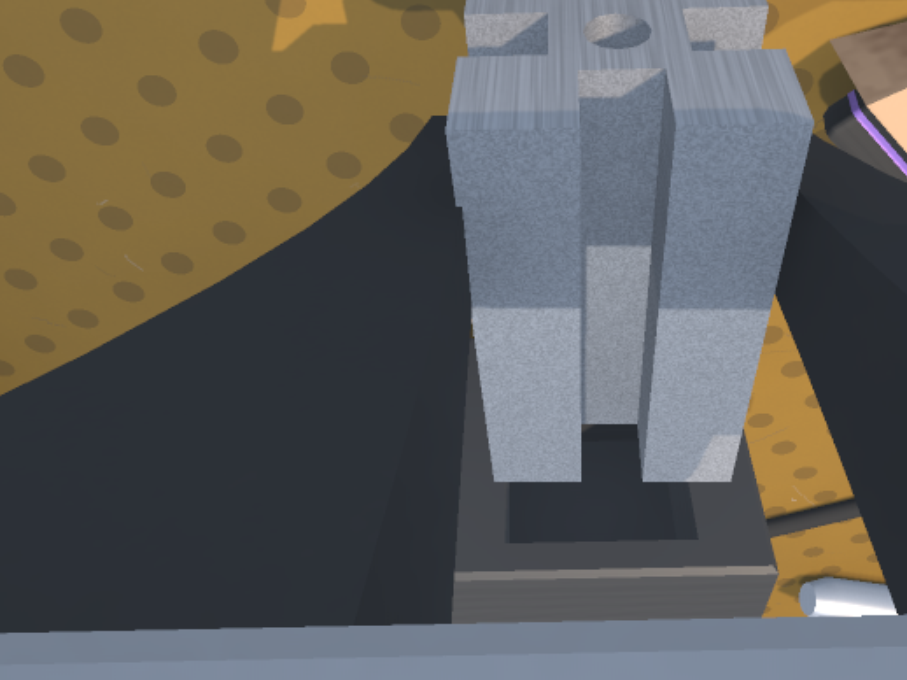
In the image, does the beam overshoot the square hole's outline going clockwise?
Yes.
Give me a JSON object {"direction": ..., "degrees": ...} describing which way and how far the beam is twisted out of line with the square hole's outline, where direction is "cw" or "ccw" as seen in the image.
{"direction": "cw", "degrees": 2}
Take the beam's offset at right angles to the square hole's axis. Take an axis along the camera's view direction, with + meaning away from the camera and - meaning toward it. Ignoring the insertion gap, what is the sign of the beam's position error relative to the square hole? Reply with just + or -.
-
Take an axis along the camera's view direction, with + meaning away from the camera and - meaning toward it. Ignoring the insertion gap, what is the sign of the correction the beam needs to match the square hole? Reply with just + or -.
+
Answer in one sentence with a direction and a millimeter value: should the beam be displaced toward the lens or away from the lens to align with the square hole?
It should be displaced 6.8 mm away from the lens.
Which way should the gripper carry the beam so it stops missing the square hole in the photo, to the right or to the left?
It should carry it to the left.
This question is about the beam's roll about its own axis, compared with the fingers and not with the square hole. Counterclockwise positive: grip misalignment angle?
-2°
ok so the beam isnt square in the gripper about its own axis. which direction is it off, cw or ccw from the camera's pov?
cw
